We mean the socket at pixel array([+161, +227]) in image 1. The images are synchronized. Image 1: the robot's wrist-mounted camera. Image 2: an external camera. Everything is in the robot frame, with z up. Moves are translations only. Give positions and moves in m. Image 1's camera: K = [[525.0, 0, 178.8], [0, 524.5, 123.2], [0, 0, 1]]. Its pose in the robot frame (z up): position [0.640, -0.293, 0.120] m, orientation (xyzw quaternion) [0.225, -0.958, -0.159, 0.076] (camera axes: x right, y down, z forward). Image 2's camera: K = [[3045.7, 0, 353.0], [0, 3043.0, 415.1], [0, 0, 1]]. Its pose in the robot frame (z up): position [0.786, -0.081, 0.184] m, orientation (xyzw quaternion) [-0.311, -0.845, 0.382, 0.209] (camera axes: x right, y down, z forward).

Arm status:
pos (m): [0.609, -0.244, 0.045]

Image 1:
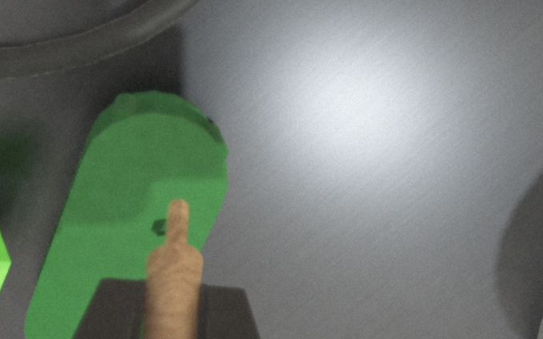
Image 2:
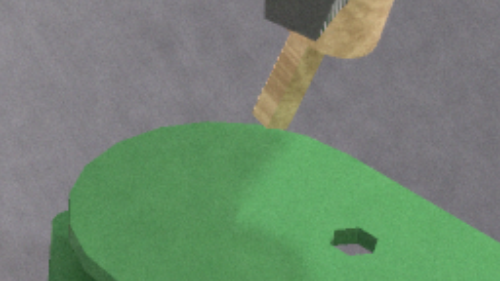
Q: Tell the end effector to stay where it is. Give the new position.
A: [0.609, -0.244, 0.045]
